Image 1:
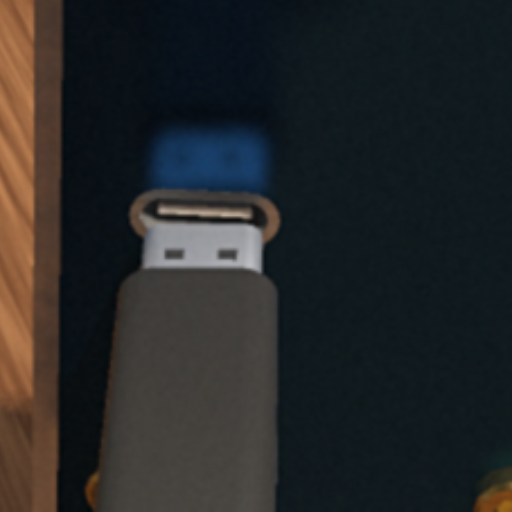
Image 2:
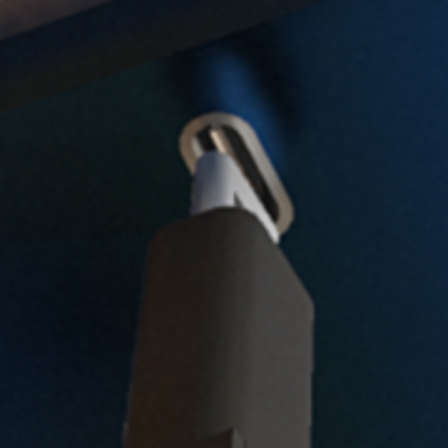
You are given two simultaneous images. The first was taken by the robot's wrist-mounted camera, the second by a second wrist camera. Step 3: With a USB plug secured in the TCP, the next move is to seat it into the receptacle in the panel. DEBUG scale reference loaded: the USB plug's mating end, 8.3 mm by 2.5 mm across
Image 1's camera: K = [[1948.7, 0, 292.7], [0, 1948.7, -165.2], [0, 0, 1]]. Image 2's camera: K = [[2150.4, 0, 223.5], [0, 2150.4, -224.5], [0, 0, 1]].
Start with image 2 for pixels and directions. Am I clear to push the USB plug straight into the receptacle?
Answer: No. Turn the USB plug 3.7° clockwise, as seen from its tail end. Then guide it straight in.
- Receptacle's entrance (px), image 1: [204, 218]
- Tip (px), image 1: [203, 235]
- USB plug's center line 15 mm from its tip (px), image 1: [193, 395]
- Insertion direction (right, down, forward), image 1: [0.00, -0.47, 0.88]
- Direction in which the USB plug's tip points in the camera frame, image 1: [0.00, -0.50, 0.87]
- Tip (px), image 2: [236, 197]
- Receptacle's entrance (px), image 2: [236, 178]
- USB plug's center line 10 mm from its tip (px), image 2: [228, 308]
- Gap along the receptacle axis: 2.0 mm
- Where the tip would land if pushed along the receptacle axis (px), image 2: [237, 178]
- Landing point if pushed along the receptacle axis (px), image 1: [204, 217]
